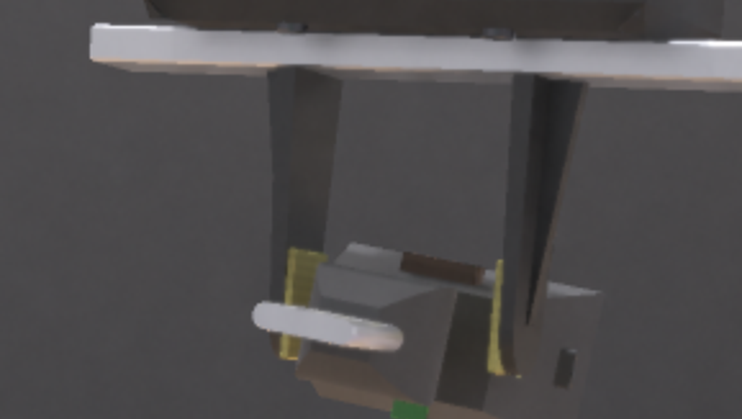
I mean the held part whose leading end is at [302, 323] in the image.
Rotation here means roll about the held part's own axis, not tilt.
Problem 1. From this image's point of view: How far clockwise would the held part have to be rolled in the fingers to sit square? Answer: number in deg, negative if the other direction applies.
-8

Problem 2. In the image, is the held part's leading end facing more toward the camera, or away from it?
toward
